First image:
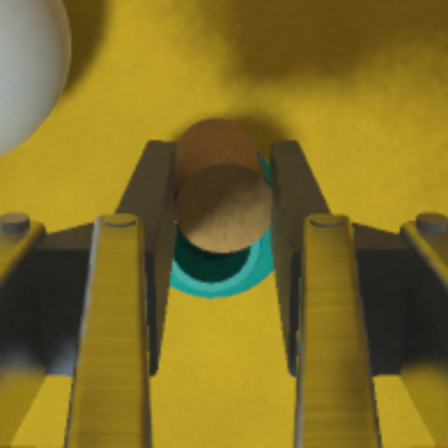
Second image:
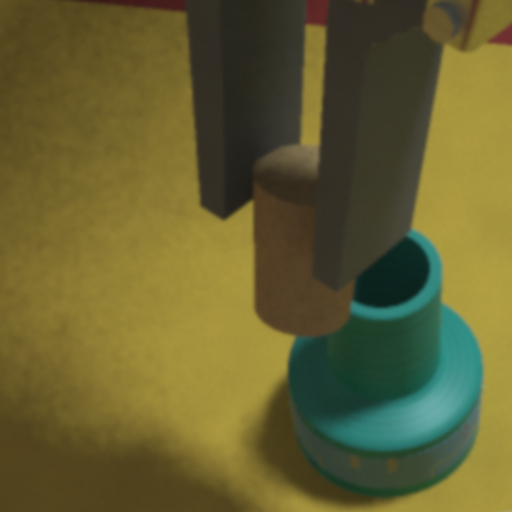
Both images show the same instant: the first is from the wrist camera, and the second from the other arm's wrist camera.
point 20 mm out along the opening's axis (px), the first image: [209, 262]
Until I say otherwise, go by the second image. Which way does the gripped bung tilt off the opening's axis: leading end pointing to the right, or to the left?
left
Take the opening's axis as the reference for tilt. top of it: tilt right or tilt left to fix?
left
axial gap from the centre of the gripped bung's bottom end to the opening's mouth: 9.6 mm
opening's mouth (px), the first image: [211, 244]
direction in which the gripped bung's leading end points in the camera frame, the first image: [-0.08, -0.36, 0.93]
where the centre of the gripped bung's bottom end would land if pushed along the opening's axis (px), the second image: [306, 340]
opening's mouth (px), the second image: [381, 268]
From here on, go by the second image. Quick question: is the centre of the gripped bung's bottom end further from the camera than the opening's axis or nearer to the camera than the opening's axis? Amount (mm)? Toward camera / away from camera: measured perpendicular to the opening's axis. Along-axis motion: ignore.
nearer, 15.1 mm
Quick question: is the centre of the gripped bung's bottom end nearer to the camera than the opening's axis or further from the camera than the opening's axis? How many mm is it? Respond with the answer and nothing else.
nearer, 15.1 mm
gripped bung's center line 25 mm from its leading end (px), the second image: [311, 178]
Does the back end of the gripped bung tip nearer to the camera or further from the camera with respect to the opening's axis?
further
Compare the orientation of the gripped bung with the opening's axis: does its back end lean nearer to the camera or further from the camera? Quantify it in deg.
further, 17°
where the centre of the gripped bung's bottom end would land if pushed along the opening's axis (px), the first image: [214, 151]
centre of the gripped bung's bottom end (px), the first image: [214, 155]
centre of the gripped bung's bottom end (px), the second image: [302, 307]
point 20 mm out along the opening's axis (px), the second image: [379, 193]
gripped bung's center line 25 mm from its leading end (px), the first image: [224, 207]
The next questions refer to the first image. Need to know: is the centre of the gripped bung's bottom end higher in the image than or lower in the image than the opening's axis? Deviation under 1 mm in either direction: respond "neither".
higher
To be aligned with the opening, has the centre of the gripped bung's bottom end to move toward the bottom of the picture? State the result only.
yes
